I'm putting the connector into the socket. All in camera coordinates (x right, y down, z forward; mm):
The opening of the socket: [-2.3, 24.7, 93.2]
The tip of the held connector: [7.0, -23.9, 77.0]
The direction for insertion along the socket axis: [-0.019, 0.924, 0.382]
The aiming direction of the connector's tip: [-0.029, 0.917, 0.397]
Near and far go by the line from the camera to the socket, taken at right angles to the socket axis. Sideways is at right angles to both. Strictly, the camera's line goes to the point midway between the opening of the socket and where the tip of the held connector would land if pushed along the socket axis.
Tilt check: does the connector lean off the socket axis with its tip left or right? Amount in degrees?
0.6 deg left

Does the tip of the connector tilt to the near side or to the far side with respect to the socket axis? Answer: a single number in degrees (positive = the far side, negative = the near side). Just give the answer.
0.9

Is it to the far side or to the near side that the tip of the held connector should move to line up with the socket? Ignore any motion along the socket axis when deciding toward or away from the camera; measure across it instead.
near side

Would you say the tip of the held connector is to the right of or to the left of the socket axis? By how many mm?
8.2 mm right
